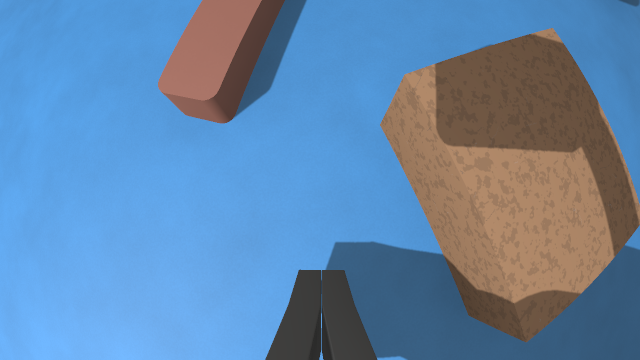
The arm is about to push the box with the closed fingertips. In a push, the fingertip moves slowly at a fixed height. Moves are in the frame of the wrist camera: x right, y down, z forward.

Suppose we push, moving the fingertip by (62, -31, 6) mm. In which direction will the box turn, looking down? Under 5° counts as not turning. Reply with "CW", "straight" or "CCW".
straight

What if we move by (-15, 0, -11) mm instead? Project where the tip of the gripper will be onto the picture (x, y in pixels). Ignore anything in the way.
(272, 307)

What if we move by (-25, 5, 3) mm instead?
(253, 303)
